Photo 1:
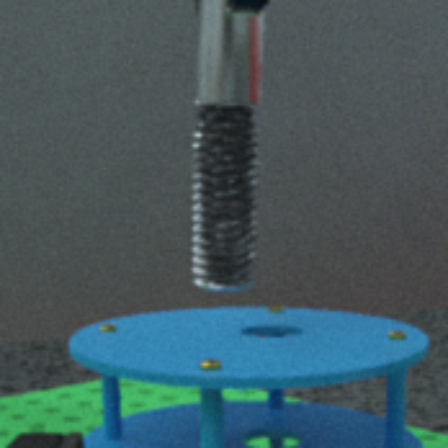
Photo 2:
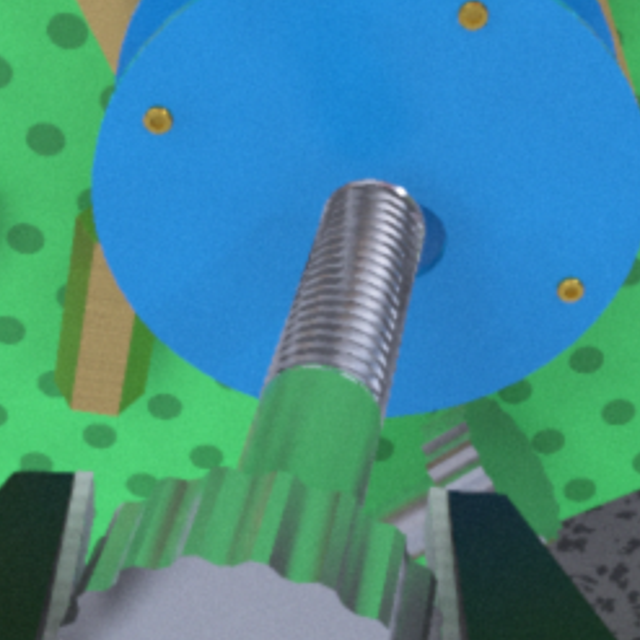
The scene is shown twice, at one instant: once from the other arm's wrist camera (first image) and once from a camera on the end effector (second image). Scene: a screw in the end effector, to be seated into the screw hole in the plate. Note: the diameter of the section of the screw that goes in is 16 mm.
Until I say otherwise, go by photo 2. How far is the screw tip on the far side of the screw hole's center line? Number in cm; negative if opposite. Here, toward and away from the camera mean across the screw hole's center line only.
-1.4
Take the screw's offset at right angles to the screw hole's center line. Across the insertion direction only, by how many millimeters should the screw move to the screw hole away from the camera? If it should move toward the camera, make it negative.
+14 mm
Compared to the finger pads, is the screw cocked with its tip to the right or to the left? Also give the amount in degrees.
Right, 11°
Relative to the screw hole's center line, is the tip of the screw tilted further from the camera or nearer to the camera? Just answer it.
Further
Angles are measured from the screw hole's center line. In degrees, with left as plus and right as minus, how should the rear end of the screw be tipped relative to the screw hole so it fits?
-10°
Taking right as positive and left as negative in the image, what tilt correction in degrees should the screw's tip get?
-10°
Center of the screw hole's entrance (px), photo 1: (271, 331)
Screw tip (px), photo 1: (223, 281)
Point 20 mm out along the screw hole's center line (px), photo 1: (271, 254)
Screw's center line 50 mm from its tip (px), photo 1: (228, 78)
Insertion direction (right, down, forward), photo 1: [0.00, 1.00, 0.07]
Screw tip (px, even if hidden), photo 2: (374, 221)
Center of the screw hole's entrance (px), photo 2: (397, 242)
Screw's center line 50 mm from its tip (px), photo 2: (312, 442)
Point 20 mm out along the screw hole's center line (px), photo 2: (402, 317)
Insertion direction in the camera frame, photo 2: [-0.02, -0.53, 0.85]
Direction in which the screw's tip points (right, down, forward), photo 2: [0.16, -0.50, 0.85]
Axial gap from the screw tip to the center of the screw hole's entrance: 1.4 cm
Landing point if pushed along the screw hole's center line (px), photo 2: (372, 172)
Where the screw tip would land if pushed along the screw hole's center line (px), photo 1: (224, 336)
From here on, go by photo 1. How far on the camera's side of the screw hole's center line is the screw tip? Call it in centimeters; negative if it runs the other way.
+0.7
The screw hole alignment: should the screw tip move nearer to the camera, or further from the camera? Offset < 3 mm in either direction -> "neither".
Further
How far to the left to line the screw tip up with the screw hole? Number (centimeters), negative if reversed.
-1.2
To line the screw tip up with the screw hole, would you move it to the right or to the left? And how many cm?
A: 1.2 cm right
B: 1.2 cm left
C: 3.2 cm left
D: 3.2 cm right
A
